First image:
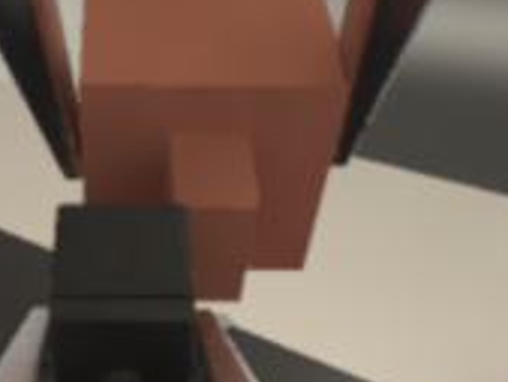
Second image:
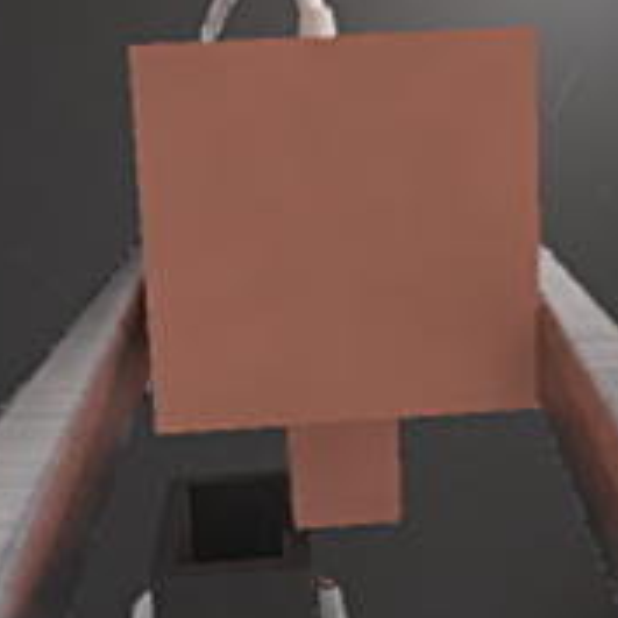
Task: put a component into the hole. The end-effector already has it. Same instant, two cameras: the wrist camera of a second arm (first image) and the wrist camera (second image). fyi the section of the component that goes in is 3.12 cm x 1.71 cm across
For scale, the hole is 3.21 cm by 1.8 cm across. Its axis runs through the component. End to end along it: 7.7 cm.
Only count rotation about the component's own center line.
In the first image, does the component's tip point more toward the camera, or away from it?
toward

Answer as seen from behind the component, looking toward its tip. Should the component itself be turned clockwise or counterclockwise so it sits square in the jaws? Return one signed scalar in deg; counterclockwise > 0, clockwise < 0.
-5
